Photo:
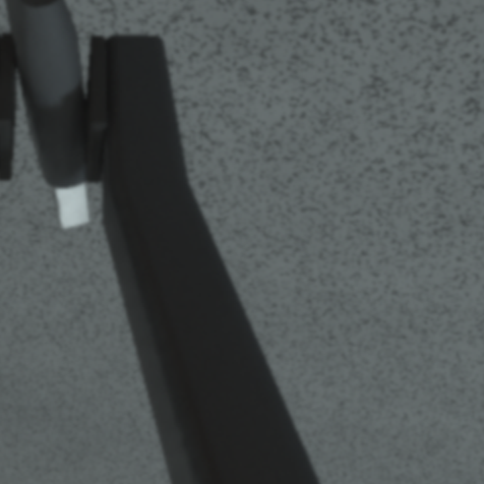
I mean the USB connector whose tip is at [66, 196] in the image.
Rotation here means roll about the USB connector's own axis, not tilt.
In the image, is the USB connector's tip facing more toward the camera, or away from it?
away
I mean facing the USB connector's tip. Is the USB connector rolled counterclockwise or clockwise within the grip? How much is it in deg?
clockwise, 15.0°
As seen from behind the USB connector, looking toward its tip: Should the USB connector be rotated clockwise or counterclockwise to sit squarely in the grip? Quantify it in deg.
clockwise, 15.0°
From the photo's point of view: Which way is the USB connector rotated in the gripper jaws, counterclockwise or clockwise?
counterclockwise
